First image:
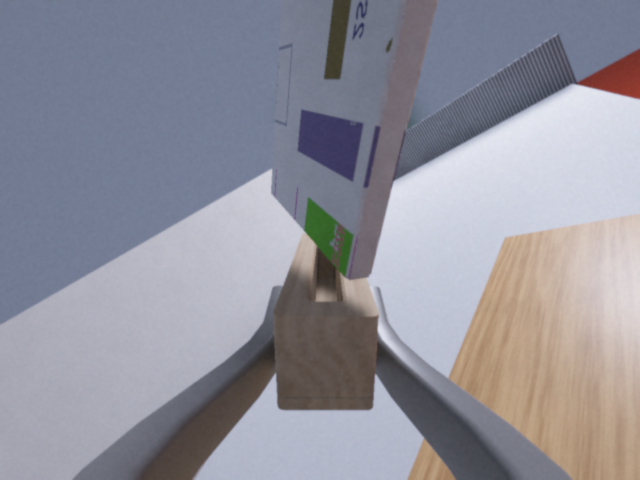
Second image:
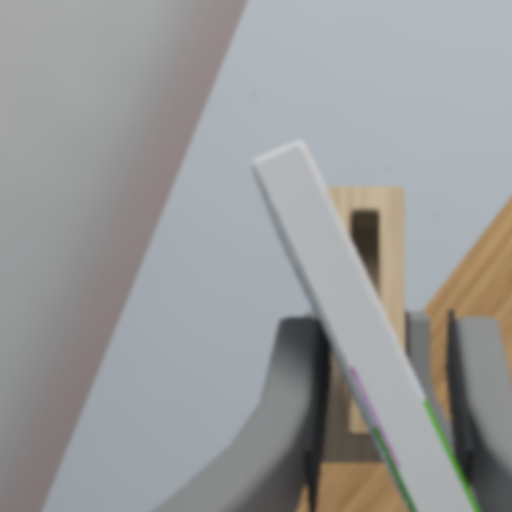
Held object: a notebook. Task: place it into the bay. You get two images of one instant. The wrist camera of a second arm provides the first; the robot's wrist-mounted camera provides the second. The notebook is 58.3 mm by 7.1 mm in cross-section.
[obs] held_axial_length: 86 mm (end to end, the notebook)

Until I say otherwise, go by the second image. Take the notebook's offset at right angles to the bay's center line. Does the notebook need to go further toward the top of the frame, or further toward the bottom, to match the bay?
Further toward the top

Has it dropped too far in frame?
Yes

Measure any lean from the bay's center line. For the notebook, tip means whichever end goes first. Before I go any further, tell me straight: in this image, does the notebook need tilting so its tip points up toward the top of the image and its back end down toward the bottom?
No

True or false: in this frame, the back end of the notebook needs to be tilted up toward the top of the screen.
True

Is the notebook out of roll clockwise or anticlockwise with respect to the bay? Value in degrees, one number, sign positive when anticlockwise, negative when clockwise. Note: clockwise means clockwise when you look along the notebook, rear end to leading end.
27

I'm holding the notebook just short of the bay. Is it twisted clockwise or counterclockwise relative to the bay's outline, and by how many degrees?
Counterclockwise, 27 degrees.

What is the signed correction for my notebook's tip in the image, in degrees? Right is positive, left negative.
8°

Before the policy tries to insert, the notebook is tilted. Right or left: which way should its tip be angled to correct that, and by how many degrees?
Right, 8 degrees

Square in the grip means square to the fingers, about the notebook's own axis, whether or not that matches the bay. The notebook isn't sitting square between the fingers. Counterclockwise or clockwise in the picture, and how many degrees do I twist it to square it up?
Clockwise, 26°

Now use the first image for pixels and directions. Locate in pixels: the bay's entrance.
(326, 259)

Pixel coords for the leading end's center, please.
(308, 224)

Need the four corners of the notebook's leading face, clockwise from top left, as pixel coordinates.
(271, 194), (286, 194), (369, 276), (346, 279)

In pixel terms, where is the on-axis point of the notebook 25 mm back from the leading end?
(319, 136)

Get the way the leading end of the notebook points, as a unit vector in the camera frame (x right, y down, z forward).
[-0.14, 0.89, 0.43]

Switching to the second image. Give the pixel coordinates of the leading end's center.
(338, 332)

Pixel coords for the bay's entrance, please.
(363, 315)

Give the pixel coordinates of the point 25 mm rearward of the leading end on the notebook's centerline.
(345, 338)

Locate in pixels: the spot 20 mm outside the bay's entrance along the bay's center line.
(360, 302)

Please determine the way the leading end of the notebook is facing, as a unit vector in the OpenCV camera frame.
[-0.14, 0.12, 0.98]

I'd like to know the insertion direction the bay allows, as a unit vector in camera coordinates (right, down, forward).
[-0.01, 0.31, 0.95]

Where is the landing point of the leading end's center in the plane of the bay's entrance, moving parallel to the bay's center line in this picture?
(342, 338)

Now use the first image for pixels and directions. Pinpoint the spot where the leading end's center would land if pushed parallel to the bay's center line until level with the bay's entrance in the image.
(308, 265)
